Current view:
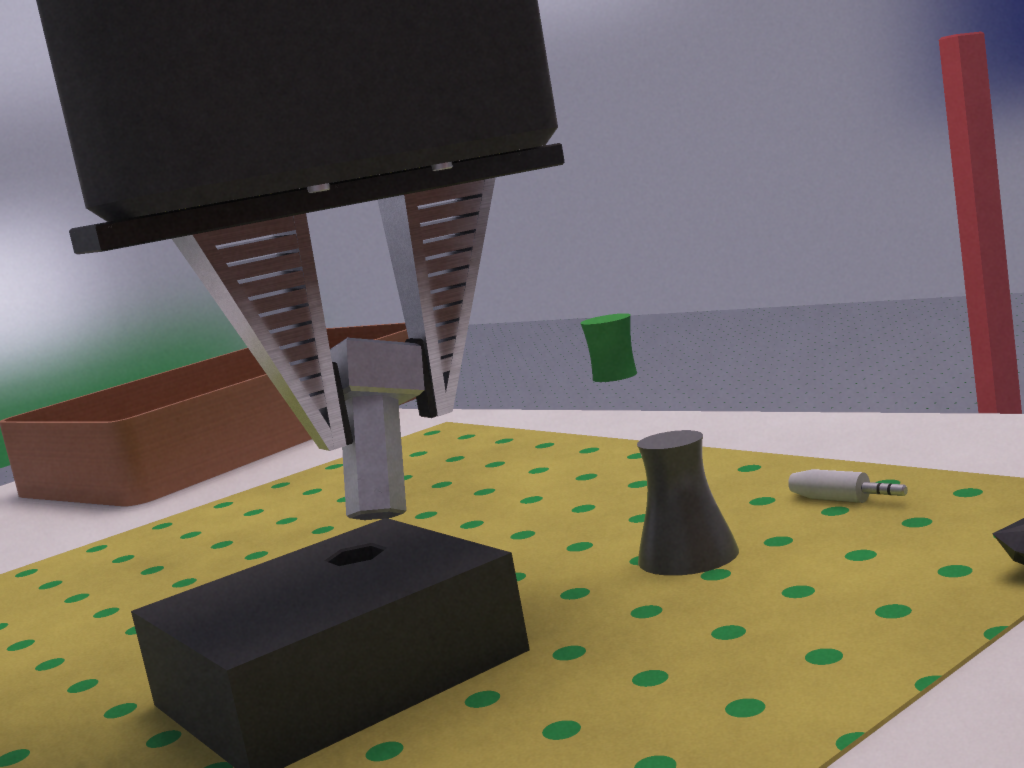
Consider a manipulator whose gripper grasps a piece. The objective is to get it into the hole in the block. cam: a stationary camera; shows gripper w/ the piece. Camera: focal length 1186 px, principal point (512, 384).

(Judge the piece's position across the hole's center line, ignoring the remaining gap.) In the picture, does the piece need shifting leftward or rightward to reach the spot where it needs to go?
It needs shifting leftward.
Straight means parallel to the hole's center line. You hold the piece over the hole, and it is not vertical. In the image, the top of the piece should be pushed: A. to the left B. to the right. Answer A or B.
A
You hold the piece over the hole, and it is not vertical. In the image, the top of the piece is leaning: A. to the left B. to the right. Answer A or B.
B
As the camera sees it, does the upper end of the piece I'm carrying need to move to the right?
No
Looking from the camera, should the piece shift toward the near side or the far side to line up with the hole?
Far side
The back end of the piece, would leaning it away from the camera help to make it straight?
No
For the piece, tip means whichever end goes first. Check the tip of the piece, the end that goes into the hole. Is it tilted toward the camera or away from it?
Toward the camera
